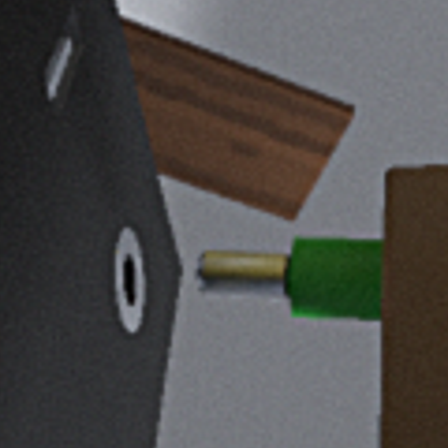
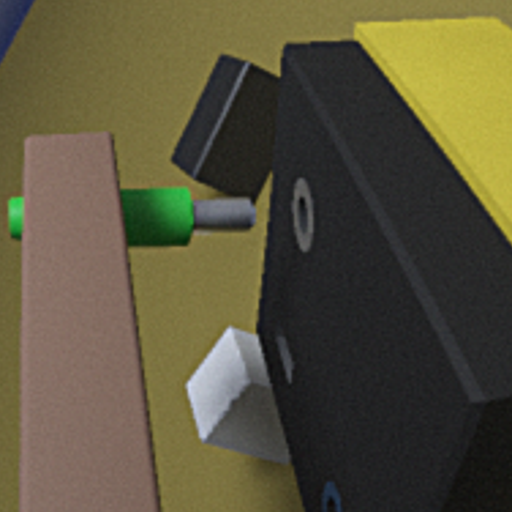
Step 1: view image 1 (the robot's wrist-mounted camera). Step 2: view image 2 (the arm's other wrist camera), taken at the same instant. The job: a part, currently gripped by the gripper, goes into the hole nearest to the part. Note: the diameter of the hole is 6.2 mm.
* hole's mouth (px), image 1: (129, 280)
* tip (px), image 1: (199, 272)
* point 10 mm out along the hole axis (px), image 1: (213, 277)
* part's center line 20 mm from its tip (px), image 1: (372, 279)
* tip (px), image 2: (252, 214)
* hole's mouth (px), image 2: (303, 214)
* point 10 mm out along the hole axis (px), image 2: (243, 219)
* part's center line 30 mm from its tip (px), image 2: (67, 218)
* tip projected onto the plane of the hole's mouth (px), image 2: (301, 211)
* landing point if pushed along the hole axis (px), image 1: (131, 274)
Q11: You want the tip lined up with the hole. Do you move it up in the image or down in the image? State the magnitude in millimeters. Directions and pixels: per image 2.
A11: down, 0.6 mm
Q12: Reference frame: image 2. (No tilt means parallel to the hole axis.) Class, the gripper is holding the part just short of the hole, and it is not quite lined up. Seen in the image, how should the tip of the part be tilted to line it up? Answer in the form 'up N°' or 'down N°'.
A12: up 2.0°
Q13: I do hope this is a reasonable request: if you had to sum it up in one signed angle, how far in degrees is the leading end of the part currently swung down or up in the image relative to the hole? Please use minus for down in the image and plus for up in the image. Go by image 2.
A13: -2.0°
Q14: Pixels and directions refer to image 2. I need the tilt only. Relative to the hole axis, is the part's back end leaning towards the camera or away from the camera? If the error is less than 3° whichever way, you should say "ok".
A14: towards
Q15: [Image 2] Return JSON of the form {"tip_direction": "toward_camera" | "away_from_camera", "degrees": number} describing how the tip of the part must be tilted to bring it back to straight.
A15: {"tip_direction": "toward_camera", "degrees": 4.9}
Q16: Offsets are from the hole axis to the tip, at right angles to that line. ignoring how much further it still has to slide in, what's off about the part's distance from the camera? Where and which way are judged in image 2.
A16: it's too far
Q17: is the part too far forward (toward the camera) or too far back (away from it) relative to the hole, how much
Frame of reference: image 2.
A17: too far back, 0.7 mm
